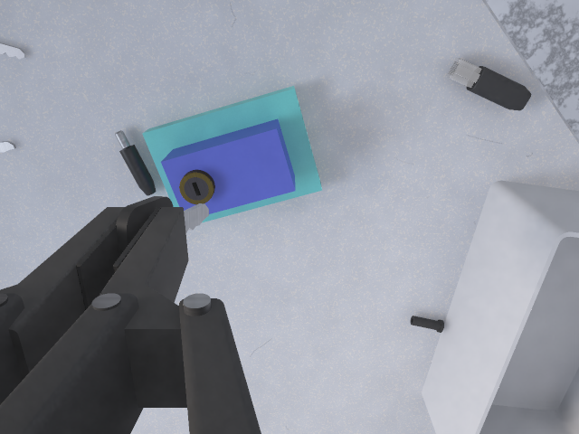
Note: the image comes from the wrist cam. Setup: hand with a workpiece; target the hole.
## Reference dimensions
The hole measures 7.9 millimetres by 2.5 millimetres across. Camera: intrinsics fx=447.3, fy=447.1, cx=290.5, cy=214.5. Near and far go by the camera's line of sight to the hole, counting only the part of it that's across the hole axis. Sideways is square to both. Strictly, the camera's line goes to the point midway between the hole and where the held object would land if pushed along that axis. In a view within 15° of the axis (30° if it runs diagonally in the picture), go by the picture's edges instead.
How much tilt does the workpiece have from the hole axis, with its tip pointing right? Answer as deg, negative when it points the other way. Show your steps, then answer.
Tip at (206, 212)
10 mm back along its center line: (193, 219)
If it were straight, that would be at (201, 223)
The difference has a component of 9.2 px left
At about 3.06 px/mm, that's 9.2 / 3.06 = 3.0 mm
Its rear end leans asin(3.0 / 10) = 17° that way, so its tip points right
Final answer: 17
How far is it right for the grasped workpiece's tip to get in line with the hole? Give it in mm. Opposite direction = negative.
-8.2
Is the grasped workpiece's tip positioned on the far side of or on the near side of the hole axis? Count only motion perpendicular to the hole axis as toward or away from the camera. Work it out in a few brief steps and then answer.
Tip at (206, 212), hole at (196, 189)
Gap along the axis ≈ 85.6 mm
Pushed straight in, it lands at (234, 149)
Its miss has a component of 52.1 px to the near side
Scale that way ≈ 1.75 px/mm
Offset = 52.1 / 1.75 = 29.8 mm
Final answer: near side
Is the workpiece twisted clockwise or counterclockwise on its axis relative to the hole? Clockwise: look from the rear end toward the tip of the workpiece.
clockwise
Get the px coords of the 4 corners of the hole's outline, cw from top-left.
(191, 183), (196, 181), (201, 194), (196, 196)
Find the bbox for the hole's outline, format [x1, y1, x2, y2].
[191, 181, 201, 196]
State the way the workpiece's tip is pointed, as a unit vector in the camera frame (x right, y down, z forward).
[0.26, -0.23, 0.94]
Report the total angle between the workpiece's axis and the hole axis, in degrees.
18
